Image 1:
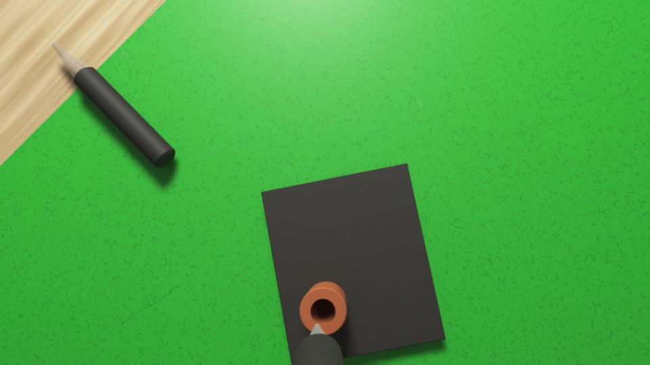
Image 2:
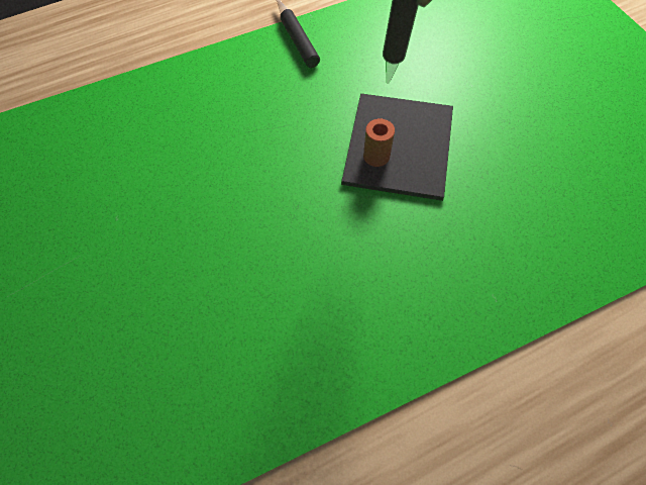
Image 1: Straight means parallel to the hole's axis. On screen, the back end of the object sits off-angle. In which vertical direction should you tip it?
Up

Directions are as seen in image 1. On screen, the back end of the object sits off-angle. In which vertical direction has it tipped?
Down

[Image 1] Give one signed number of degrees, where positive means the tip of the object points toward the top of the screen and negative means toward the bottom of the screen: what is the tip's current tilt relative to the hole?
8

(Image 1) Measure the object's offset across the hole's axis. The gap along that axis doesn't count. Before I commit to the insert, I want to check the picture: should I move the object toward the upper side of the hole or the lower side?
Move it toward the lower side in the picture.

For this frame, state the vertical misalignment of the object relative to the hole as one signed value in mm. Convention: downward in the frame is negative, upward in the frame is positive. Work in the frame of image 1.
+1.1 mm

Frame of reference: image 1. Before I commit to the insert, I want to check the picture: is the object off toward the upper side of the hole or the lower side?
It's off toward the upper side in the picture.

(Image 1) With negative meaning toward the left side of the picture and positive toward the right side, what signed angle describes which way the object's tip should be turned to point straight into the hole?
+5°

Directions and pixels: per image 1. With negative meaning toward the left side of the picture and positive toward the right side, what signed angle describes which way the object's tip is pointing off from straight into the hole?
-5°
